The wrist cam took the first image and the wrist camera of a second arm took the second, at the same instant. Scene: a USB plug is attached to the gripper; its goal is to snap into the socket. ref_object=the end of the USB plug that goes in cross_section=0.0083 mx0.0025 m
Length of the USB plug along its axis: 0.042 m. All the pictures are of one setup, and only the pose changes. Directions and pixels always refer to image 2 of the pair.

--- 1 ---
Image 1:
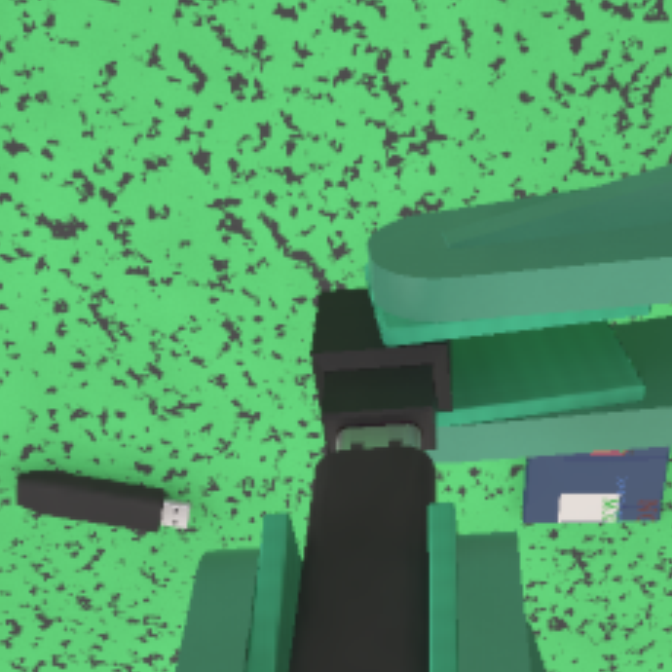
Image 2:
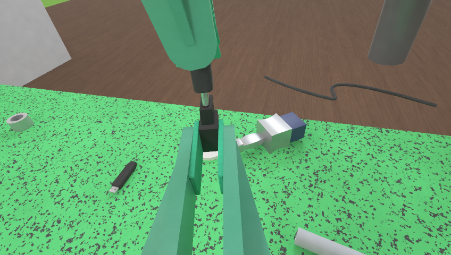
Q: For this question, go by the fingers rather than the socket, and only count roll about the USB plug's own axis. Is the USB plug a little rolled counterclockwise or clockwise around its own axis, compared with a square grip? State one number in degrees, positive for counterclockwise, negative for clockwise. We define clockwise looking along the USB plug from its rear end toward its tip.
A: 0.0
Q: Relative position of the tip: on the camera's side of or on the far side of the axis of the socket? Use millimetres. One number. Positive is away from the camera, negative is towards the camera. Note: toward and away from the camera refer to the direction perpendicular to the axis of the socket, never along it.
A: 0.0
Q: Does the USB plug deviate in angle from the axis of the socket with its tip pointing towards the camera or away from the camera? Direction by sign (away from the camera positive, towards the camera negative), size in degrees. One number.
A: 0.0
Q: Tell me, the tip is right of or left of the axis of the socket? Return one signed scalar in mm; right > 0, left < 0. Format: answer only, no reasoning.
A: 0.0
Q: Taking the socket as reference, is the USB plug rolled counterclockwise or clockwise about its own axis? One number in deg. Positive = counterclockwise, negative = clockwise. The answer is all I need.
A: 0.0
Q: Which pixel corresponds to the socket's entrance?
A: (206, 101)
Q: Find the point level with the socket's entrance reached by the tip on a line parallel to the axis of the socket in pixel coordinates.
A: (206, 101)
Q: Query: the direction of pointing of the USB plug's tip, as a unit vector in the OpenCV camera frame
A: [0.07, 0.77, 0.63]

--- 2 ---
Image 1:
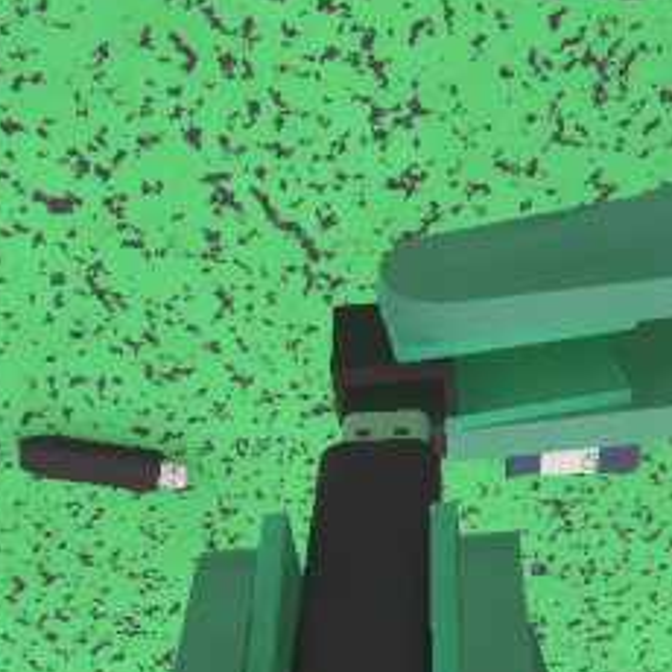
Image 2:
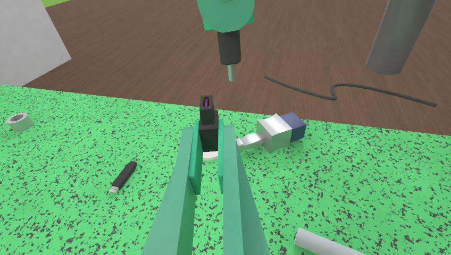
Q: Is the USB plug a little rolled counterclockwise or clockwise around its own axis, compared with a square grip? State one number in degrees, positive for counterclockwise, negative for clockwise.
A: 0.0
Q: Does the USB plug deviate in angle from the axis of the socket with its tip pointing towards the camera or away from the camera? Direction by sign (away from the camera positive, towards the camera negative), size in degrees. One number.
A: -3.2
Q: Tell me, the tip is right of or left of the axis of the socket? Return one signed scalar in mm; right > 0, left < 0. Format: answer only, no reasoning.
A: 11.4
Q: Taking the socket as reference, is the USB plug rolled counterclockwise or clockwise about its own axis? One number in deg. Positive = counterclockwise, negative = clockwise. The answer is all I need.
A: 0.0
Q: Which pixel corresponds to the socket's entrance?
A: (206, 101)
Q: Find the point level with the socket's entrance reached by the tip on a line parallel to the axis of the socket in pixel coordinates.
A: (233, 99)
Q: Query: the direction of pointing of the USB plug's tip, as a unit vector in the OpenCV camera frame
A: [0.10, 0.81, 0.58]

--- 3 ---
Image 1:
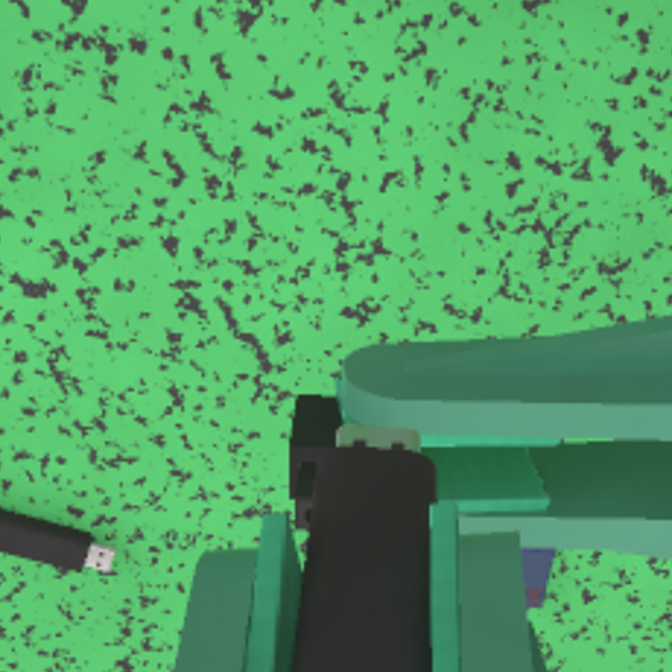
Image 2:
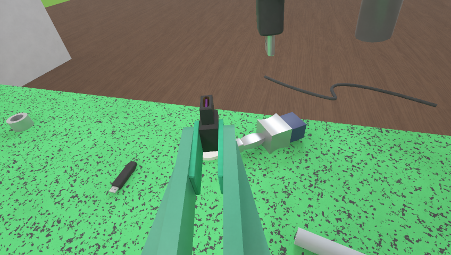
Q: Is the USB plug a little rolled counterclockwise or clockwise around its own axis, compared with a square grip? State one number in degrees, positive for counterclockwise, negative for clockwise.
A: -10.8
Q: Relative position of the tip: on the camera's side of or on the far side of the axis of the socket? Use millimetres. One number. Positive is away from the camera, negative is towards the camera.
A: -3.3
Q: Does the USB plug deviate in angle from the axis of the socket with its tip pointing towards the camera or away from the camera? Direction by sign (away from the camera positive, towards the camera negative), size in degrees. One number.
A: -0.5
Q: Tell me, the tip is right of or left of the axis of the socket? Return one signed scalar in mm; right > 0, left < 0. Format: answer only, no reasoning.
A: 24.9
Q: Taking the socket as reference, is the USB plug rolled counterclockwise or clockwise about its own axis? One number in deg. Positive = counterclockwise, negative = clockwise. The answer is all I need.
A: -2.7
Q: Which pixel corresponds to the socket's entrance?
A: (206, 101)
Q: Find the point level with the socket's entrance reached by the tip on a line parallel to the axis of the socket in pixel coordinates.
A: (267, 102)
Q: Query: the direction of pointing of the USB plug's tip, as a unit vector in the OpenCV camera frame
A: [0.13, 0.78, 0.62]

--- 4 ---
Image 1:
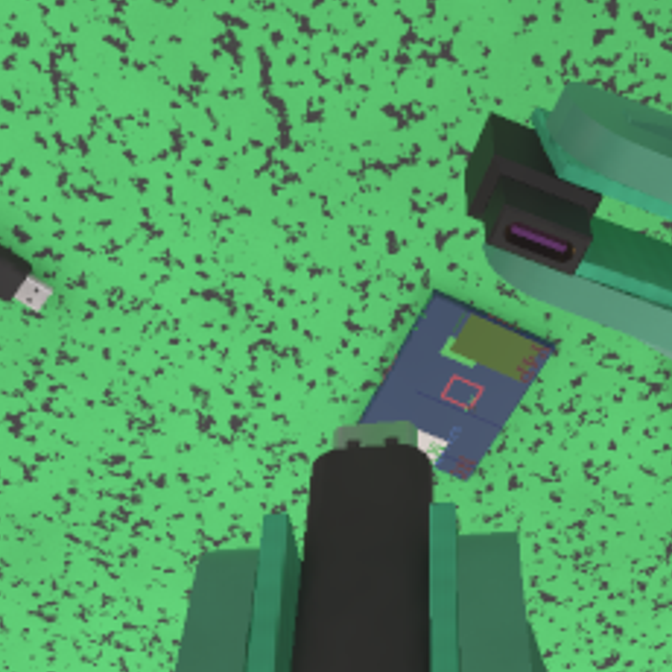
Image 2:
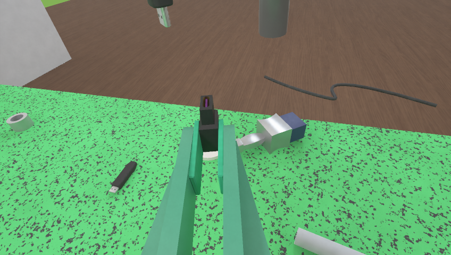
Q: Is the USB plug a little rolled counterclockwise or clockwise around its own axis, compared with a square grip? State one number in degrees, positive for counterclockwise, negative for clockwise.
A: 0.0
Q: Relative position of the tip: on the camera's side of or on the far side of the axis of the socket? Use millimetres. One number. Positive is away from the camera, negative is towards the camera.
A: 15.8
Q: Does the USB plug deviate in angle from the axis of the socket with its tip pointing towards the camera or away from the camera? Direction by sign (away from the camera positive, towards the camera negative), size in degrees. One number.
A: 1.1
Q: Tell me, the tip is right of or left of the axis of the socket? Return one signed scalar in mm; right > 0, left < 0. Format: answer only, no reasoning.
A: -10.2
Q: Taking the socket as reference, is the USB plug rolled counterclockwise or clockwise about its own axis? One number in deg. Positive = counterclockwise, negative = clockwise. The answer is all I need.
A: 26.9
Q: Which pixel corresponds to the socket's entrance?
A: (206, 101)
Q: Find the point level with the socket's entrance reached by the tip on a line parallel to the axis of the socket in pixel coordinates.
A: (179, 87)
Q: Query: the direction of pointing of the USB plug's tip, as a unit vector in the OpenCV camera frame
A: [0.08, 0.76, 0.64]

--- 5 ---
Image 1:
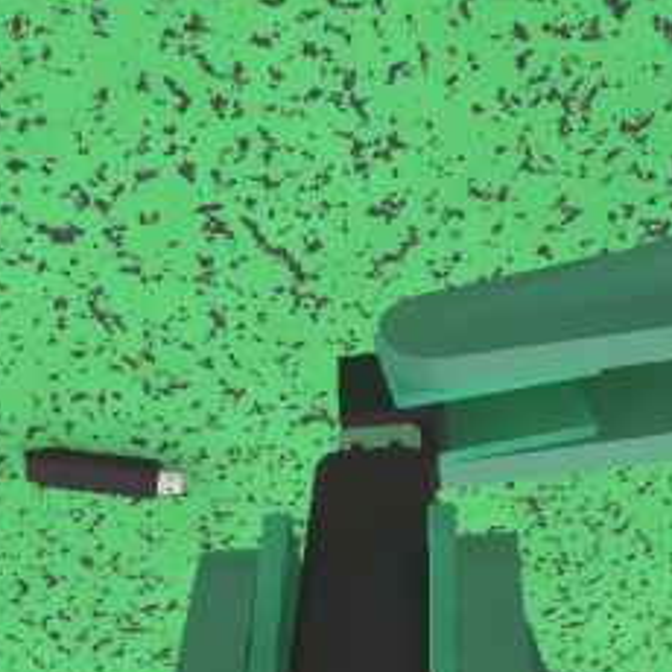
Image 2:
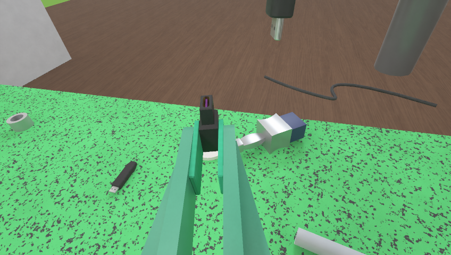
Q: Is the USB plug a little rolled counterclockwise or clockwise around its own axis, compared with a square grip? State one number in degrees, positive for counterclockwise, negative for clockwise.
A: 0.6
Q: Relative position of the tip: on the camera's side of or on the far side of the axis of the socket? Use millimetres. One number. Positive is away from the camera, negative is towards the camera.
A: 1.7
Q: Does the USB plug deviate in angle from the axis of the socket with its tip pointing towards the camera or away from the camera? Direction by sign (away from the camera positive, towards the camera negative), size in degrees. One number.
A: -3.5
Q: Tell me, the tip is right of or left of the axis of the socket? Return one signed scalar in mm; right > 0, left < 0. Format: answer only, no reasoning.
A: 27.4
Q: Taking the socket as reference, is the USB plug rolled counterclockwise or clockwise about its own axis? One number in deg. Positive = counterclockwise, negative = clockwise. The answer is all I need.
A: 0.6
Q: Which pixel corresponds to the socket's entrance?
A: (206, 101)
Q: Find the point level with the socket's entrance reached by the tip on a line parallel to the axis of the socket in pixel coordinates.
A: (271, 96)
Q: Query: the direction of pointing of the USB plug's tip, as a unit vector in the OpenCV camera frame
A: [-0.01, 0.81, 0.58]

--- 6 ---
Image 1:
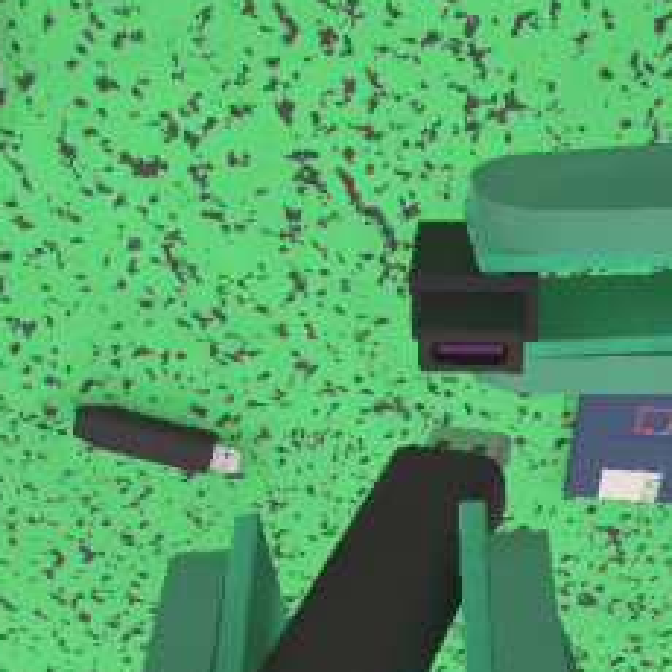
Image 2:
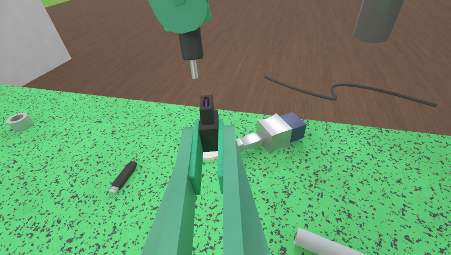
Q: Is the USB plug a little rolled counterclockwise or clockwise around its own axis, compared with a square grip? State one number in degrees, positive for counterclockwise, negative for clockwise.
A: -0.1
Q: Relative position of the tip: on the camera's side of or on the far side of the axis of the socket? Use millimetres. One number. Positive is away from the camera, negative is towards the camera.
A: -0.4
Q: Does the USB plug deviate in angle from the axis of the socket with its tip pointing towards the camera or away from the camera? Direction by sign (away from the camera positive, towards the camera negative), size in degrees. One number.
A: -15.0
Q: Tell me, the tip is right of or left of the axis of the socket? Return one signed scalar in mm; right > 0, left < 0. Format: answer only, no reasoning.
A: -2.4
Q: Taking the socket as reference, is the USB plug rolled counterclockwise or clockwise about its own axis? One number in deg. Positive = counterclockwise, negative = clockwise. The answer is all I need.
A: 3.2
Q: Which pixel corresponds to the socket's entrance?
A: (206, 101)
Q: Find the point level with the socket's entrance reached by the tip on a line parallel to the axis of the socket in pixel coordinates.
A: (200, 102)
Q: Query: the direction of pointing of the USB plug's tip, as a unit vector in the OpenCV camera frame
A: [0.08, 0.91, 0.40]
